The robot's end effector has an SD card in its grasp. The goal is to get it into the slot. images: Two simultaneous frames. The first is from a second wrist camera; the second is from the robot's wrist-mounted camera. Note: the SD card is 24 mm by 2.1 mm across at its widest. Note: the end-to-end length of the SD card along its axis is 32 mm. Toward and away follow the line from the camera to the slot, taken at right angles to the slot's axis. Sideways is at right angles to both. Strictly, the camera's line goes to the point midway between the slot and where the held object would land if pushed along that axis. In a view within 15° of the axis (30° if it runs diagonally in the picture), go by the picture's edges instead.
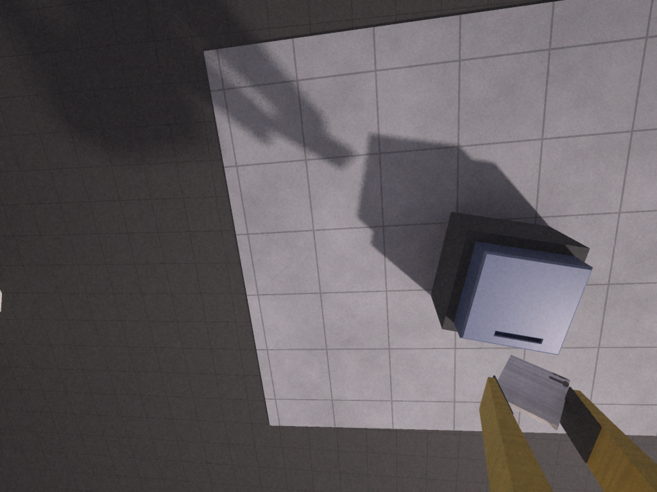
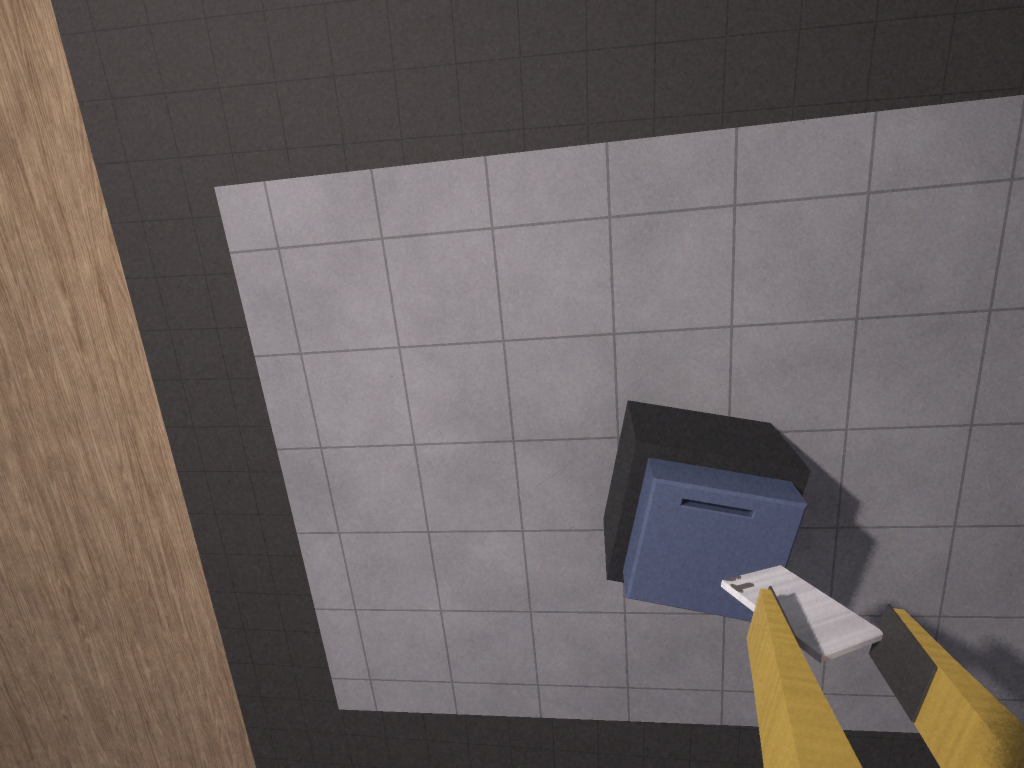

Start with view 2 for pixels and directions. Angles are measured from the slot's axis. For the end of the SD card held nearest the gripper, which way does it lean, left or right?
right
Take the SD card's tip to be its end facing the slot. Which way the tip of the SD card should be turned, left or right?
It should be turned to the right.
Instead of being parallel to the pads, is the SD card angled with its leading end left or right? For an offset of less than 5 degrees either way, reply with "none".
Left
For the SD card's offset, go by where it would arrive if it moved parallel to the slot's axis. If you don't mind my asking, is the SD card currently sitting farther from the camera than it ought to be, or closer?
farther
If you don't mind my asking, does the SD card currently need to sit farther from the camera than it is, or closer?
closer
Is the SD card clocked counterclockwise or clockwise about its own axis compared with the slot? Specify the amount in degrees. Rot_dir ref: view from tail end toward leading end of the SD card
2 degrees counterclockwise
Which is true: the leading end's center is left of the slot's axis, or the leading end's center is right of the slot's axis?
Right
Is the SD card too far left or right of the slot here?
right
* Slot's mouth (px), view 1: (518, 337)
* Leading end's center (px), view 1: (538, 368)
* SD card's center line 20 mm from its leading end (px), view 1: (529, 393)
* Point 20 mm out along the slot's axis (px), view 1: (533, 359)
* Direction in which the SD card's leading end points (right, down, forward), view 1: [0.63, -0.26, 0.73]
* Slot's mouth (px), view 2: (717, 508)
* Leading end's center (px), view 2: (751, 575)
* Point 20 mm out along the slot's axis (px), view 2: (731, 541)
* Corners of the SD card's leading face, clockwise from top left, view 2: (721, 579), (780, 564), (778, 570), (720, 586)
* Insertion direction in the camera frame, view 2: [0.13, -0.31, 0.94]
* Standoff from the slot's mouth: 32 mm
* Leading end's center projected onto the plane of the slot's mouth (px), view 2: (725, 518)
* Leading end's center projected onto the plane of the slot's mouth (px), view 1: (513, 331)
